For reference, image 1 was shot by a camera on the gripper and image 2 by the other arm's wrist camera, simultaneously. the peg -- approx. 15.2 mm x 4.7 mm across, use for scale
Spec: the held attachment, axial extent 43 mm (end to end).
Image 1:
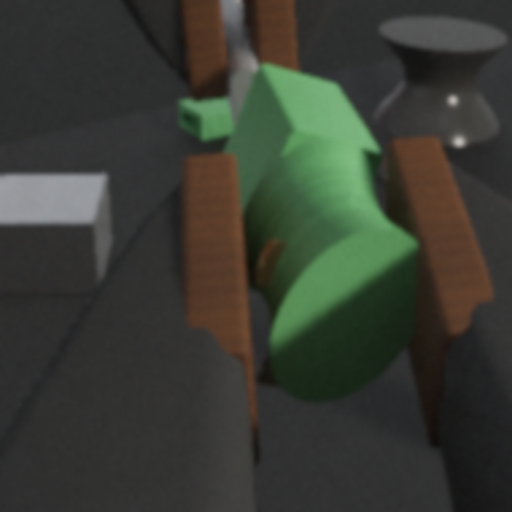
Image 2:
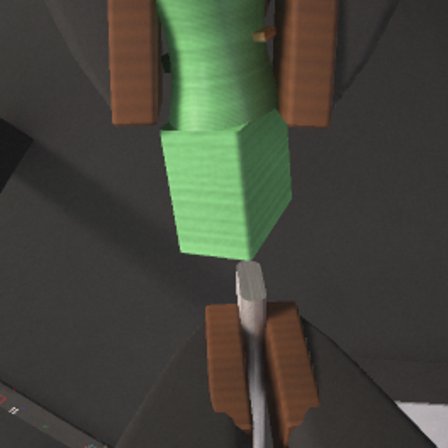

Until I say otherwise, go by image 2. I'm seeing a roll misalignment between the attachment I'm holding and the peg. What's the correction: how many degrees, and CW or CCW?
25.1° CCW
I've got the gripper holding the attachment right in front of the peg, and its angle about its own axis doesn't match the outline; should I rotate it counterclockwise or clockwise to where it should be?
Rotate it 25.1° counterclockwise.
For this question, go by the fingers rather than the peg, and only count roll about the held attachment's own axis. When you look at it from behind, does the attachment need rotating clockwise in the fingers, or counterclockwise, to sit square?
counterclockwise
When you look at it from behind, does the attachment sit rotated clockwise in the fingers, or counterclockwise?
clockwise
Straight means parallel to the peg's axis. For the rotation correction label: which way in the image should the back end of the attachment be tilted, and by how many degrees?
Right, 4.0°
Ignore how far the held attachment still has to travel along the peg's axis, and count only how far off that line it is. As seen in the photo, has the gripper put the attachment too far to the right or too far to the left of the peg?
It has put it too far to the left.
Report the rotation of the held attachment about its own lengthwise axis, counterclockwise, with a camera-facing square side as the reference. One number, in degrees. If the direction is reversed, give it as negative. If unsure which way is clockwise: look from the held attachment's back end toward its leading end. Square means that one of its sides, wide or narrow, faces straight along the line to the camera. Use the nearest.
-23.4
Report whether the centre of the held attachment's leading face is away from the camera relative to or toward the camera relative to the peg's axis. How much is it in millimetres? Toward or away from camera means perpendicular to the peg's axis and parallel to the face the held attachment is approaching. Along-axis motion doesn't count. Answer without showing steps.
Toward, 1.3 mm
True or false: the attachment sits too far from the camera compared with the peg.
False
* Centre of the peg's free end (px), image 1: (248, 112)
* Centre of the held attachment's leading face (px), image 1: (270, 144)
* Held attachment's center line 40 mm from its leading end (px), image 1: (343, 306)
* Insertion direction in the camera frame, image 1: [-0.09, -0.58, 0.81]
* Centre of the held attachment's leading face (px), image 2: (239, 223)
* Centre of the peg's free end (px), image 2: (250, 279)
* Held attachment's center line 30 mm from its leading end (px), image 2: (220, 56)
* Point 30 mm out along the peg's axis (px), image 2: (247, 124)
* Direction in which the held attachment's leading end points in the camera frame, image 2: [0.14, 0.74, 0.66]
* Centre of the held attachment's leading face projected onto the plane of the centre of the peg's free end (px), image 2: (241, 283)
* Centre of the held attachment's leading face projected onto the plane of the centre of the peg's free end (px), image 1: (260, 104)
